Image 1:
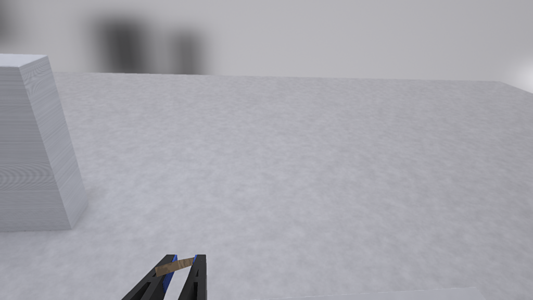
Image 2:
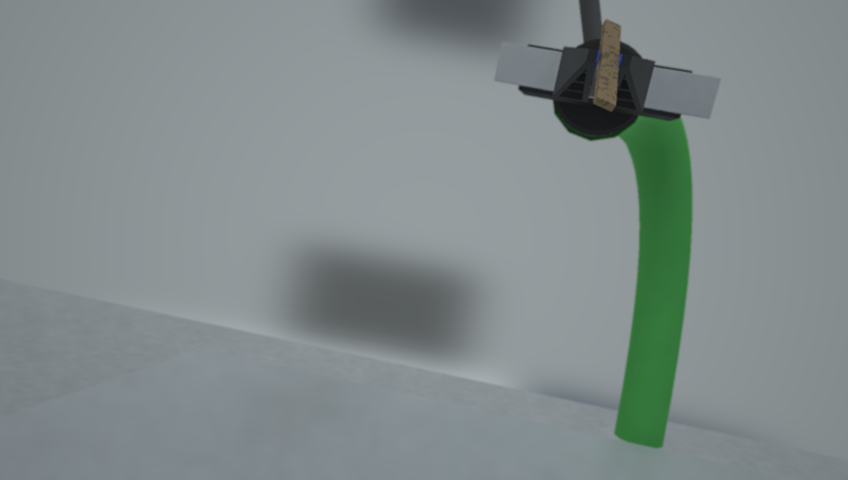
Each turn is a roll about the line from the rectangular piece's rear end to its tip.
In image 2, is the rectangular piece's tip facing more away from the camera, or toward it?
Toward
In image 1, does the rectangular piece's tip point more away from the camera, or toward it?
Away
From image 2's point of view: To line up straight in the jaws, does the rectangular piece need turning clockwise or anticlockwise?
Anticlockwise
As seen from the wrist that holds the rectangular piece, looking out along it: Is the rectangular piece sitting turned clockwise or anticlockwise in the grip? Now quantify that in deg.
18° anticlockwise
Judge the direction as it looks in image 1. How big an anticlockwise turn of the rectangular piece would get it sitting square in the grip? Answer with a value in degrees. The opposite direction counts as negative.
-18
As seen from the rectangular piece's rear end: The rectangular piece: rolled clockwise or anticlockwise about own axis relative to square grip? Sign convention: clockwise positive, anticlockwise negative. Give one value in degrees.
-18
